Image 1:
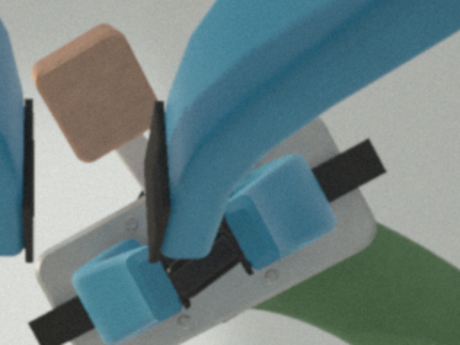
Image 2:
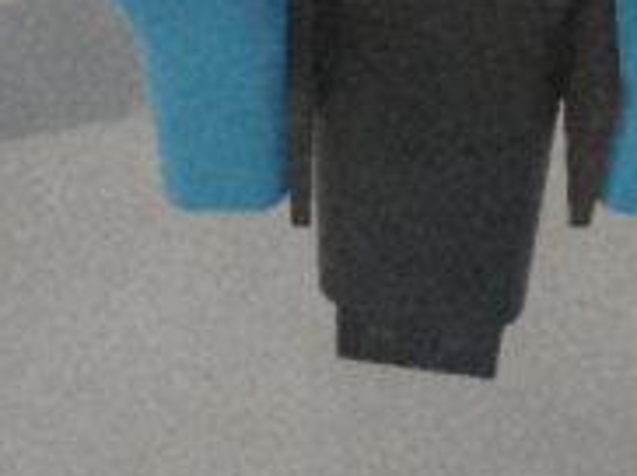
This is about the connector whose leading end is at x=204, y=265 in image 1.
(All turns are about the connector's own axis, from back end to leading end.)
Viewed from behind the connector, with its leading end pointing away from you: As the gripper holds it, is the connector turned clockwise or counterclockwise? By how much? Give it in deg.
9.0° clockwise
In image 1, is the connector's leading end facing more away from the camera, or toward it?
Toward
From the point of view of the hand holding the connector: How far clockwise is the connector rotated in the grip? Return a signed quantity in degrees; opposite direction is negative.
9.0
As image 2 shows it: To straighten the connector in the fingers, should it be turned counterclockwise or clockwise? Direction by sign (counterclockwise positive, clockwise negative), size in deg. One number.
9.0
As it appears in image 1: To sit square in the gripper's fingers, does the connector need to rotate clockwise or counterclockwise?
Clockwise
